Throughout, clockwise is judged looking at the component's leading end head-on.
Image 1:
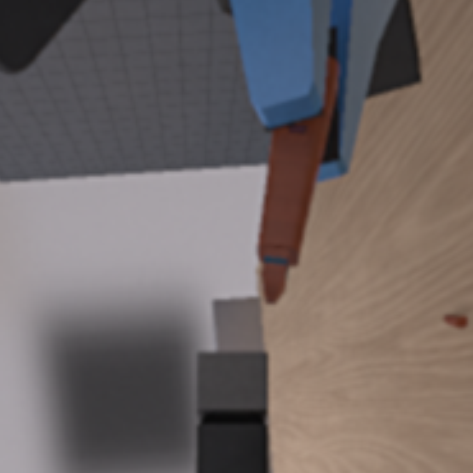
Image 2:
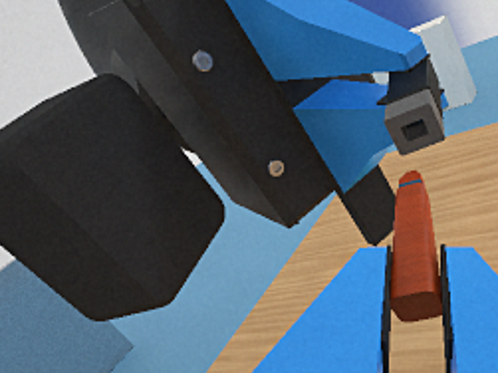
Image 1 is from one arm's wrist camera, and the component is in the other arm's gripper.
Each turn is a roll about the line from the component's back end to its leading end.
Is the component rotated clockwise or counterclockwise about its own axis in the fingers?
clockwise

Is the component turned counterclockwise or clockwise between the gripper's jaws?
clockwise
